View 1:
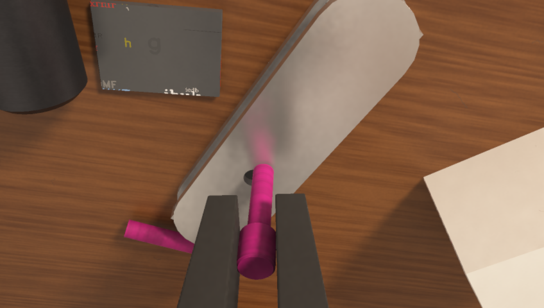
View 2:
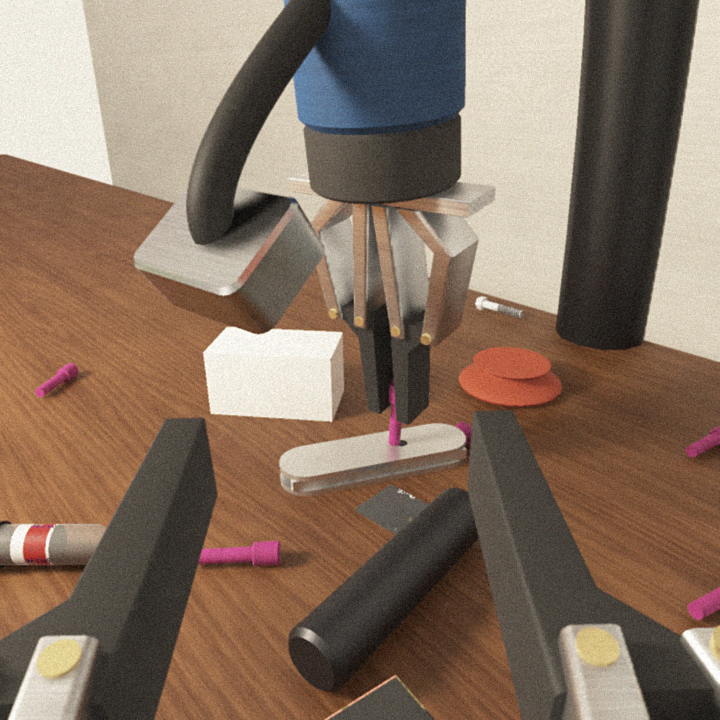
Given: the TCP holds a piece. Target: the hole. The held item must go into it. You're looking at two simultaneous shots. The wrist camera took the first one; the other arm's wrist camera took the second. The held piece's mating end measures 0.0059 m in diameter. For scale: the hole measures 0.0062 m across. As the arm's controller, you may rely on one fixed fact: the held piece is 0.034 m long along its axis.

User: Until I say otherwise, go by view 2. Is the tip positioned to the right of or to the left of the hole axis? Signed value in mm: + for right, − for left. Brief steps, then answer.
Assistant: Tip at [394, 442], hole at [401, 443]
Gap along the axis ≈ 0.4 mm
Pushed straight in, it lands at [394, 443]
Its miss has a component of 7.4 px left
Scale that way ≈ 2.0 px/mm
Offset = 7.4 / 2.0 = 3.7 mm
Answer: -3.7
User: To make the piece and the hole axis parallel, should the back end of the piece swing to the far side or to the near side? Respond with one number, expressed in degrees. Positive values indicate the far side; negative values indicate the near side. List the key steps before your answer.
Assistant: Tip at [394, 442]
10 mm back along its center line: [395, 425]
If it were straight, that would be at [394, 425]
The difference has a component of 0.3 px to the near side
At about 1.02 px/mm, that's 0.3 / 1.02 = 0.3 mm
Its back end leans asin(0.3 / 10) = 2° that way, so its tip points to the far side
Answer: 2
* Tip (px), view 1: [263, 171]
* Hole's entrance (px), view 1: [254, 177]
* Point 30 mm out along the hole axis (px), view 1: [253, 258]
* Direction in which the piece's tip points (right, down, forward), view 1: [0.04, -0.62, 0.79]
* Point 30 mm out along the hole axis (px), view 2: [402, 389]
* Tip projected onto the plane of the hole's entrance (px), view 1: [263, 171]
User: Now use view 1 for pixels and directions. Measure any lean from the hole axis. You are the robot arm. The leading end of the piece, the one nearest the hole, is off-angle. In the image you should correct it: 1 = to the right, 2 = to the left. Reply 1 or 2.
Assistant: 2
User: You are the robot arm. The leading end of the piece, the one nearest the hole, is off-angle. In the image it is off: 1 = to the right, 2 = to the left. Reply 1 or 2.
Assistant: 1
